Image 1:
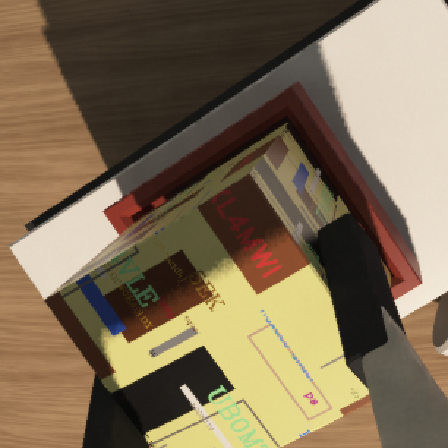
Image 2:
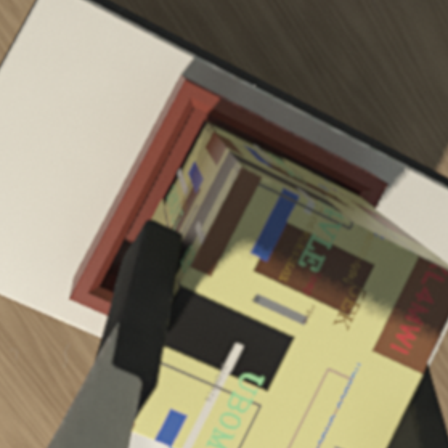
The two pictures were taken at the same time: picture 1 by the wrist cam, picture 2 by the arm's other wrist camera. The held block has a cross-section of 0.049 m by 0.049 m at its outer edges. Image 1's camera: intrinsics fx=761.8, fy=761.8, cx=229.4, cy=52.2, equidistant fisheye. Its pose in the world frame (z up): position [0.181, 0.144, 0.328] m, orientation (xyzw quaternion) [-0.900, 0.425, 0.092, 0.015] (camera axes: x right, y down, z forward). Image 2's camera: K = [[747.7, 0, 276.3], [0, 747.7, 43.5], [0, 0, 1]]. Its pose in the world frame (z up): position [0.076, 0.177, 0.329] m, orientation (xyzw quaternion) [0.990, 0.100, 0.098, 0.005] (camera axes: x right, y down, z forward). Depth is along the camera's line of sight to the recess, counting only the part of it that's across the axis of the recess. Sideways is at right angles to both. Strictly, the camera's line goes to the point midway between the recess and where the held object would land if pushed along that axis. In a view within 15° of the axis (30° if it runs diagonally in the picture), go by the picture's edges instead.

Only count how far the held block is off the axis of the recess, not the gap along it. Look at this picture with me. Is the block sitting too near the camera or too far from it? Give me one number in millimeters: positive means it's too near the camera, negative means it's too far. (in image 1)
+1.7 mm

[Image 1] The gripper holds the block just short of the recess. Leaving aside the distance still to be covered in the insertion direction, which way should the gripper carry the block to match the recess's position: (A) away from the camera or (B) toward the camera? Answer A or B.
A

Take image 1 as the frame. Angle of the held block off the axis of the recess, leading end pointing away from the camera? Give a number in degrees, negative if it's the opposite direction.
0

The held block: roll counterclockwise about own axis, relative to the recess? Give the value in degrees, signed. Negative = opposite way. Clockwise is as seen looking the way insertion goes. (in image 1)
0

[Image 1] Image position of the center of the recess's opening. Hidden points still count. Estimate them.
(259, 249)

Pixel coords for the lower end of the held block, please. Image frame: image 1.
(264, 245)

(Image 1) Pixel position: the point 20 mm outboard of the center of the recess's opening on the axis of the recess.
(247, 274)

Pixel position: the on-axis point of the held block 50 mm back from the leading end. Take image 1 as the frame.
(230, 315)

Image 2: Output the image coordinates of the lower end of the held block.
(242, 241)

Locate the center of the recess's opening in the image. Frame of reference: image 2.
(235, 239)

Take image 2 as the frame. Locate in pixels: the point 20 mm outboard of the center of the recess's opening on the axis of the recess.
(246, 263)

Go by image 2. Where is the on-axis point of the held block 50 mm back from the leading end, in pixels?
(279, 312)

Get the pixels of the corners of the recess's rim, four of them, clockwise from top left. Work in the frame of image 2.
(193, 107), (363, 193), (275, 367), (98, 289)

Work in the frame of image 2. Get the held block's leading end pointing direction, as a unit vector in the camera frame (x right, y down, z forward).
[-0.19, -0.03, 0.98]

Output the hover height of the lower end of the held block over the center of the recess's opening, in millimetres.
0.2 mm

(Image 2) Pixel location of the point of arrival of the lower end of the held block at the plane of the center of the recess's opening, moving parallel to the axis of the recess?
(241, 241)

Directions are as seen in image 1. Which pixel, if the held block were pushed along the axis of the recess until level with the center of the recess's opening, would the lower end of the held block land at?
(264, 245)

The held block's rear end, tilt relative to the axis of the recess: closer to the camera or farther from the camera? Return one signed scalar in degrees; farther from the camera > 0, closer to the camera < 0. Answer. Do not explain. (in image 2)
0

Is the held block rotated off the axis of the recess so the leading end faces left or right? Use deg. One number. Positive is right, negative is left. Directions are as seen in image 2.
0
